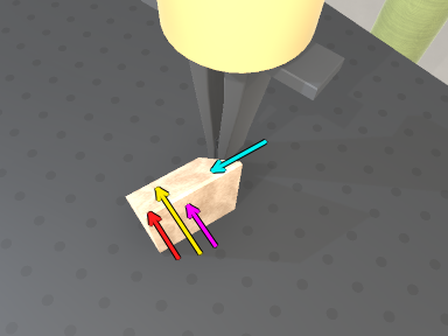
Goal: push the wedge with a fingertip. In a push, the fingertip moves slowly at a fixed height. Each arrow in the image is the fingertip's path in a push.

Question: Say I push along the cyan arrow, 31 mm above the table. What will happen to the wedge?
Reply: It slides along with almost no turn.
